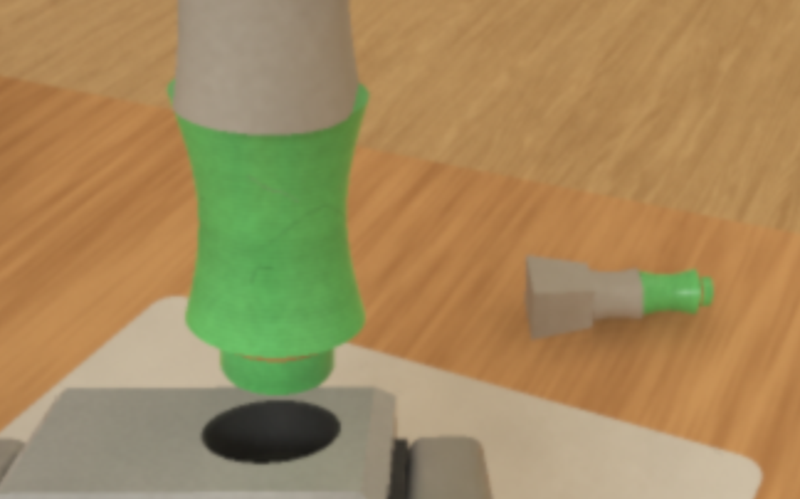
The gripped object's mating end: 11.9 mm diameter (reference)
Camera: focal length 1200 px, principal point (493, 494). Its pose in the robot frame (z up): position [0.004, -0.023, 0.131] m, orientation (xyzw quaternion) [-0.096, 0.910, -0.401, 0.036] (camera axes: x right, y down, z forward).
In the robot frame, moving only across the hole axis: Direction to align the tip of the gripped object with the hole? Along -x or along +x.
-x

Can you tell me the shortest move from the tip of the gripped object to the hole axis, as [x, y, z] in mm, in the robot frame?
[-0.7, 4.8, 1.0]

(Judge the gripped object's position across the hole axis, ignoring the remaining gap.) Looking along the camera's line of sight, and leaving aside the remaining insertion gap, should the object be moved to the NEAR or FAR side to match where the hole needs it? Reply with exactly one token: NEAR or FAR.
NEAR

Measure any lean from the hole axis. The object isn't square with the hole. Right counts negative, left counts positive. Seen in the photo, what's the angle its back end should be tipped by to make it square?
3°

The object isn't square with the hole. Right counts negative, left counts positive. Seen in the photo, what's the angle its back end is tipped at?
-3°

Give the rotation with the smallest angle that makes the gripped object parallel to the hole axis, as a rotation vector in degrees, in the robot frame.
[4, 5, 1]

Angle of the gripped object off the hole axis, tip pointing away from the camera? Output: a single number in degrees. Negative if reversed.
5

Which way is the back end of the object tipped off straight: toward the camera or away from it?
The back end is tipped toward the camera.
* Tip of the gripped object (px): (278, 368)
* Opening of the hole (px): (271, 430)
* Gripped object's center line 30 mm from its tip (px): (269, 81)
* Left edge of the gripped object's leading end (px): (223, 369)
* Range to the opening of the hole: 12.8 cm
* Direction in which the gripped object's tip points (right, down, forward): [-0.08, 0.82, 0.57]
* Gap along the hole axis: 4.9 mm
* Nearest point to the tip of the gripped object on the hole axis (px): (267, 388)
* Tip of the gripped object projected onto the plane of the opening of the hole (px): (281, 409)
